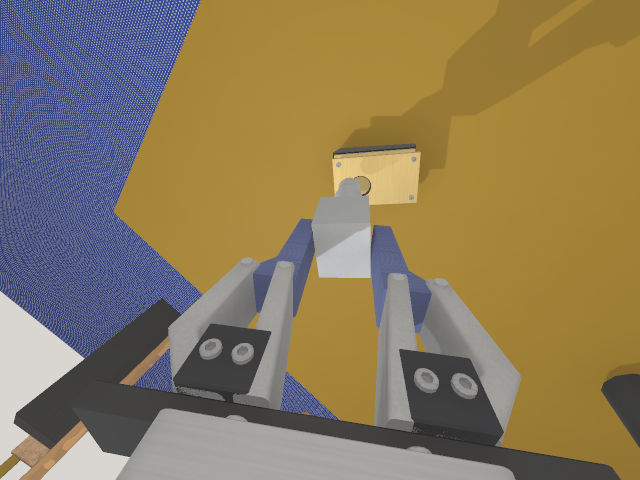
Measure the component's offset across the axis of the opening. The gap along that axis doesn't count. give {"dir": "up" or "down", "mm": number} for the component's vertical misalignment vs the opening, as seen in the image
{"dir": "up", "mm": 5.6}
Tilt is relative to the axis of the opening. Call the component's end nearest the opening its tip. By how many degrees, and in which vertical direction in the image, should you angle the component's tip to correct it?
6° down
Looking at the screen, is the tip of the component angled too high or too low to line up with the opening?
Too high
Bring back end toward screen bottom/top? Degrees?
Toward screen top, 6°
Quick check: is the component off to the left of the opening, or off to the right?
It's off to the left.
